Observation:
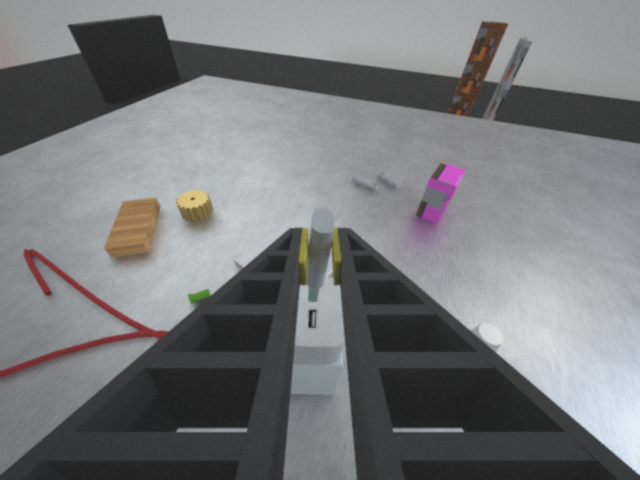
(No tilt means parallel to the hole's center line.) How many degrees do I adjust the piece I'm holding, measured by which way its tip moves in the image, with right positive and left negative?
4°

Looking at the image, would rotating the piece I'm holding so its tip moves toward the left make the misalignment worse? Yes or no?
Yes

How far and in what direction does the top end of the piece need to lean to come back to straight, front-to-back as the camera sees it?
4° toward the camera

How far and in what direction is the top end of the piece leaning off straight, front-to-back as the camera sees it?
4° away from the camera

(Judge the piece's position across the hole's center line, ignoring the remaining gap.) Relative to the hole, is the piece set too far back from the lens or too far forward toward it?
Too far forward toward the lens, 7.8 mm.
